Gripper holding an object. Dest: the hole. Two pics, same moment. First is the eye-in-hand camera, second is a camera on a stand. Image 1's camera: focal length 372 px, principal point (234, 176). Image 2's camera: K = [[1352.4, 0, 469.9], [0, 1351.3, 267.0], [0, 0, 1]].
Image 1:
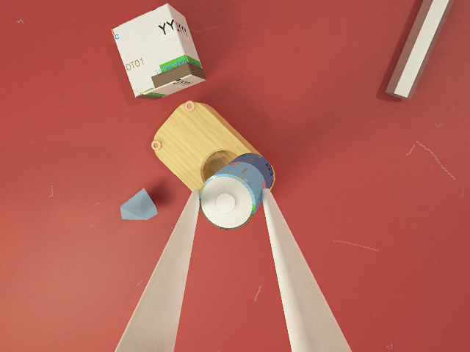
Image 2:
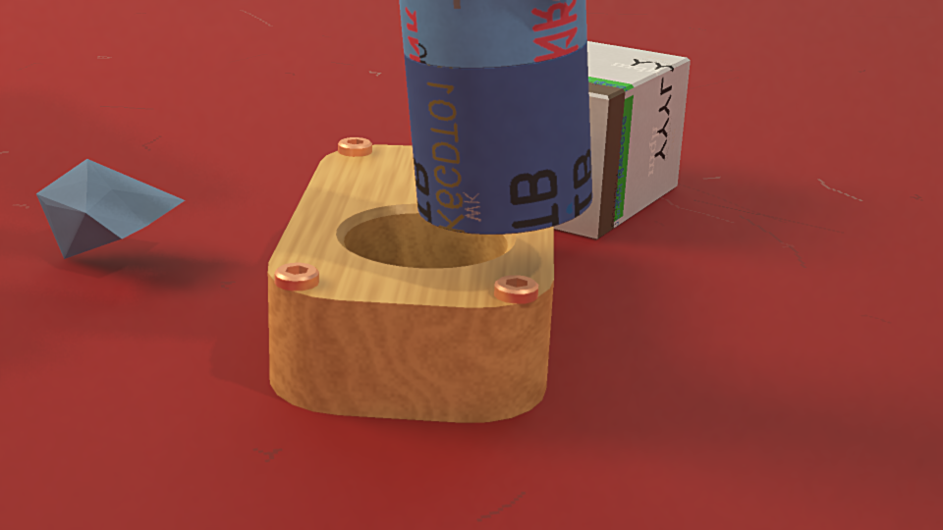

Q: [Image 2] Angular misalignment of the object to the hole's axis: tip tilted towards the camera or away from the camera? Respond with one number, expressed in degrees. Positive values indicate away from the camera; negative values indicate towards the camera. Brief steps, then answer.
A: If it were straight, the object would be seen about 70° from end-on
It's seen about 70° from end-on
Its rear end leans 70 - 70 = 0°
=> 0
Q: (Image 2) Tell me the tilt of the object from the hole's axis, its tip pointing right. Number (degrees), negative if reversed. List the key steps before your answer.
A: Tip at (505, 203)
20 mm back along its center line: (496, 72)
If it were straight, that would be at (511, 72)
The difference has a component of 15.0 px left
At about 7.0 px/mm, that's 15.0 / 7.0 = 2.1 mm
Its rear end leans asin(2.1 / 20) = 6° that way, so its tip points right
=> 6
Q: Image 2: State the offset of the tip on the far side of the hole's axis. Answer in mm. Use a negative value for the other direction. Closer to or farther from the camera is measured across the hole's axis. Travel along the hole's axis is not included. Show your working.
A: Image 2: tip at (505, 203), hole at (426, 234)
Image 1: tip at (250, 175), hole at (223, 172)
Let g be the gap along the axis, d the offset away from image 2's camera, and s the offset to the right in image 2
s ≈ 12.0 mm
In image 2 it looks 4.8 mm out along the axis: 0.93 g + 0.36 d - 0.01 s = 4.8
In image 1 it looks 9.6 mm across the axis (down is positive): -0.96 d - 0.28 s = 9.6
Solving: g = 10.5 mm, d = -13.5 mm
=> -13.5
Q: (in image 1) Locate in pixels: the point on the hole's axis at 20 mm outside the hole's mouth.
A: (215, 177)
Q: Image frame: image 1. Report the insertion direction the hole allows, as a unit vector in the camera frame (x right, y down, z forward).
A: [0.20, -0.15, 0.97]
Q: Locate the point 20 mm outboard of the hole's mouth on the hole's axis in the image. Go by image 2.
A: (429, 113)
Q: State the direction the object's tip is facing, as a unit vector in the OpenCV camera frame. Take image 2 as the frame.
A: [0.07, 0.92, 0.39]
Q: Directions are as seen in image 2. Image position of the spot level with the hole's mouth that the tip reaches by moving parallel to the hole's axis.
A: (501, 269)
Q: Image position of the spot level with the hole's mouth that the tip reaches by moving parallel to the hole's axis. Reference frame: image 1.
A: (253, 172)
